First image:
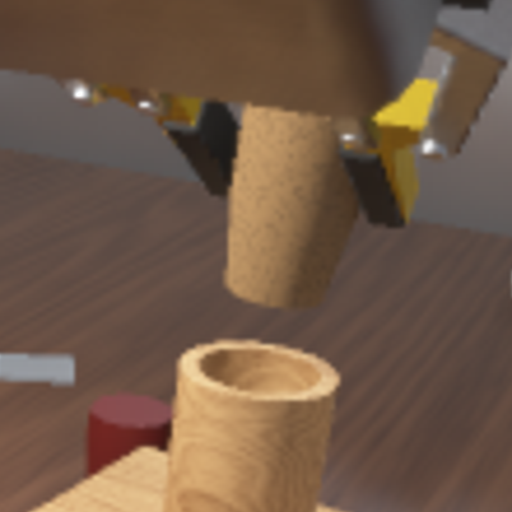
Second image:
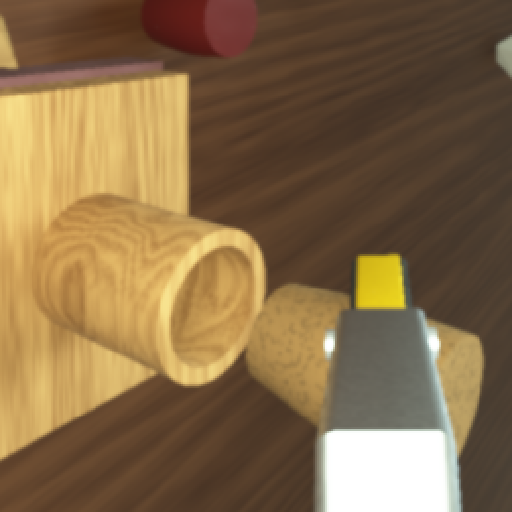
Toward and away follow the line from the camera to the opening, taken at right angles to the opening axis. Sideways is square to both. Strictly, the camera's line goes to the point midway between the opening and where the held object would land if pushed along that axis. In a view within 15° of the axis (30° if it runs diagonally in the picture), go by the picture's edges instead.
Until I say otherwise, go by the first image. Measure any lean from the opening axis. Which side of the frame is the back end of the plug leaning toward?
Right
